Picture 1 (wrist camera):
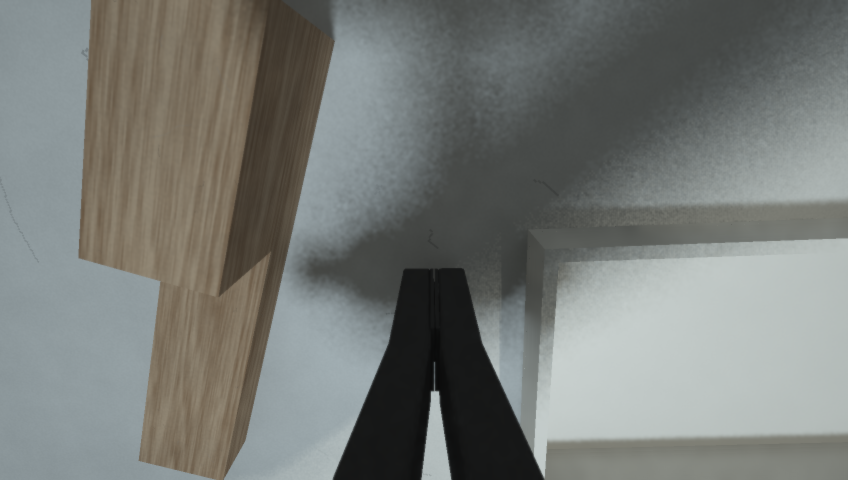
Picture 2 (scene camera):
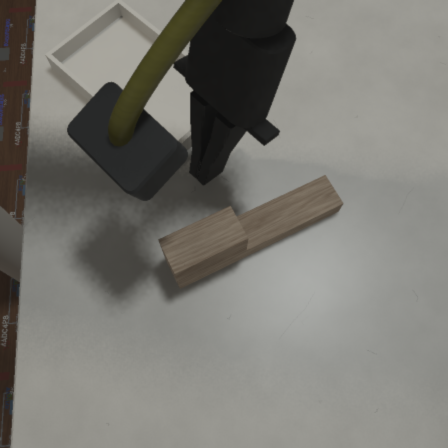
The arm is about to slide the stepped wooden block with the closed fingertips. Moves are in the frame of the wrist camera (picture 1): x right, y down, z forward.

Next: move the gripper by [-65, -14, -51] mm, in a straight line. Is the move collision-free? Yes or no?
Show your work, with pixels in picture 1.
Path of the gripper's tip: [433, 299] to [70, 265]
Height above the table: 12 mm to 57 mm
After 45 mm, a finger hits the stepped wooden block at [240, 247].
Answer: No
